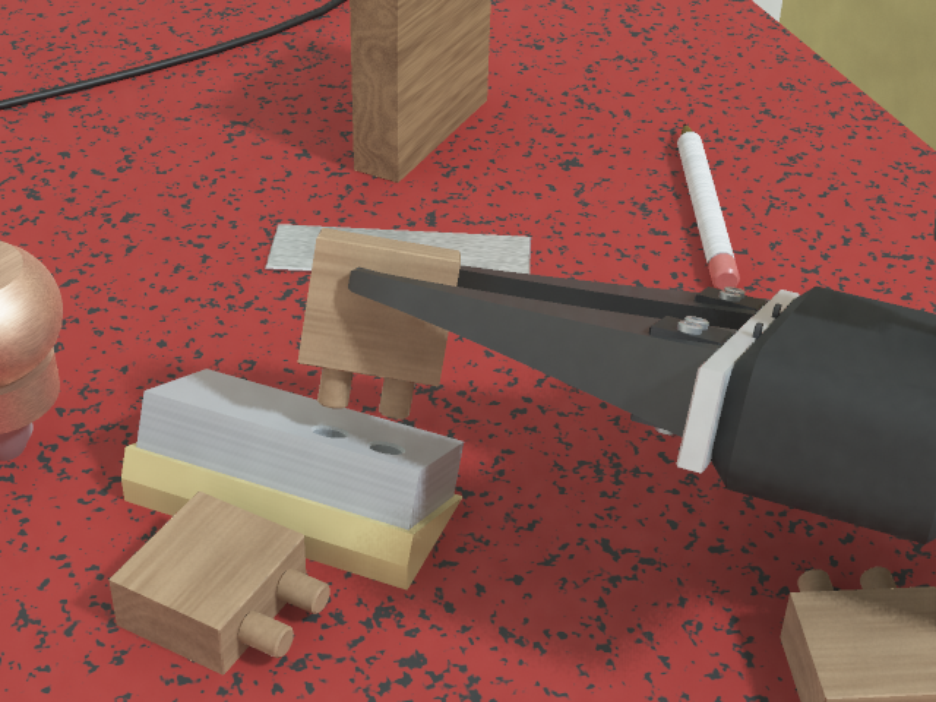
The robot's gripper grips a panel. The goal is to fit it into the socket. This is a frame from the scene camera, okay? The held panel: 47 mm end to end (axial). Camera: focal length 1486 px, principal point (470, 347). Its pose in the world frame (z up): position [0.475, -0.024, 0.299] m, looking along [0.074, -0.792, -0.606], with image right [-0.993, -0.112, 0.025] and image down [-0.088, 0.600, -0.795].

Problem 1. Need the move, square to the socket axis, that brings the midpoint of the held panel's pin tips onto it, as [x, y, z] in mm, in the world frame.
[0.0, 0.3, 0.1]
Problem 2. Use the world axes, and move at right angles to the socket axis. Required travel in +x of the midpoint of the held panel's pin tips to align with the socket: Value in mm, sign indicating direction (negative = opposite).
0
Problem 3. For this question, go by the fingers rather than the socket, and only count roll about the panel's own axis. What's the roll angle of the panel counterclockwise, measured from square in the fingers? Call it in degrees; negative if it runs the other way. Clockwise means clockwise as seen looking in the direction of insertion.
20
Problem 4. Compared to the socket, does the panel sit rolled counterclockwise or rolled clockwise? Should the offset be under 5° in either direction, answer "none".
Counterclockwise
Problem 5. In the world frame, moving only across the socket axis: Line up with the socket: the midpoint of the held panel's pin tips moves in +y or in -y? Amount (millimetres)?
0 mm
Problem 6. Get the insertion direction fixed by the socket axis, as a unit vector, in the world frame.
[0.11, 0.41, -0.90]
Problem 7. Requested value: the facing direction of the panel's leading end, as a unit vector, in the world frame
[0.10, 0.42, -0.90]
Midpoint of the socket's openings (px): (357, 439)
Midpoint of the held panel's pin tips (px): (363, 409)
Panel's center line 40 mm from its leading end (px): (386, 269)
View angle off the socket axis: 73°
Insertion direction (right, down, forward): [-0.18, 0.96, 0.23]
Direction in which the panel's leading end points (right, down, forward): [-0.17, 0.96, 0.23]
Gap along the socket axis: 9 mm
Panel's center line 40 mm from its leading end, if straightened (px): (387, 269)
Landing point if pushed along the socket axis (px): (357, 439)
